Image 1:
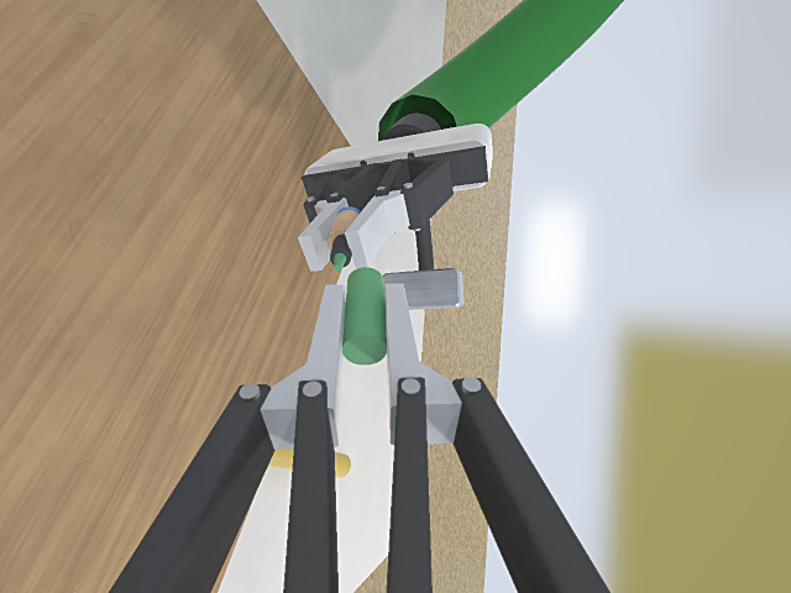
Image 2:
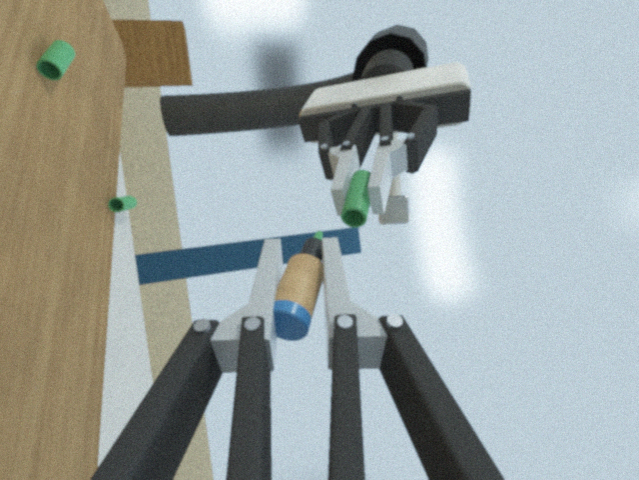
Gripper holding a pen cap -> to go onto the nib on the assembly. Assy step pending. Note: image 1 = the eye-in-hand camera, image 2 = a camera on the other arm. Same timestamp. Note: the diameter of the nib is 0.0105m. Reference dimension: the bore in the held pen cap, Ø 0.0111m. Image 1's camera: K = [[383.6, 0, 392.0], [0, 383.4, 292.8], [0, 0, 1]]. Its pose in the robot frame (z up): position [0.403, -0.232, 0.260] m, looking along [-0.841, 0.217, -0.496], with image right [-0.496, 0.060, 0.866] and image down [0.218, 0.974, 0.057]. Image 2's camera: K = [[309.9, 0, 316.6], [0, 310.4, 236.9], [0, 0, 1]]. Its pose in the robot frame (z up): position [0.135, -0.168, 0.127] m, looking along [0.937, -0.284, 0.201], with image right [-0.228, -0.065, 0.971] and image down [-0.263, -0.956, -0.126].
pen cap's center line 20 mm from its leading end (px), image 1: (365, 317)
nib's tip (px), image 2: (319, 232)
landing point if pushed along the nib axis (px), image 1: (368, 259)
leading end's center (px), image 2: (353, 218)
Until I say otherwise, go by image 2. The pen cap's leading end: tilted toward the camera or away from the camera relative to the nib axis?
away
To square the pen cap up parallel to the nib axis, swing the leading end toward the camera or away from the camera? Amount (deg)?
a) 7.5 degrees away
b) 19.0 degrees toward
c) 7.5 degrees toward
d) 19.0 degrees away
c
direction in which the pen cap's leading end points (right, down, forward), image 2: [-0.24, 0.69, -0.68]
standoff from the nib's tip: 18.3 mm
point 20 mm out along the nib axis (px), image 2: (327, 210)
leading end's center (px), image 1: (365, 281)
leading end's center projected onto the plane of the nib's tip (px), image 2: (348, 239)
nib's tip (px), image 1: (337, 268)
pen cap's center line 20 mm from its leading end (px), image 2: (359, 195)
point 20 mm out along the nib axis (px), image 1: (331, 293)
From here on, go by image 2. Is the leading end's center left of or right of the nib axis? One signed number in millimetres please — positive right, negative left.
14.1
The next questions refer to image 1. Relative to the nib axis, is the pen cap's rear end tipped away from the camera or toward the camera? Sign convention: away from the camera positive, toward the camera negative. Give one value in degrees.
6.2
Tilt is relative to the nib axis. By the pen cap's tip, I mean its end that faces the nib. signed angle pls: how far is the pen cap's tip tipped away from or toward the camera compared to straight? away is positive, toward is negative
-6.2°
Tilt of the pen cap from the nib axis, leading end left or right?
left
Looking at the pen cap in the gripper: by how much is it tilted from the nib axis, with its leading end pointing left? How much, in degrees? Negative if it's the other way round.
4.3
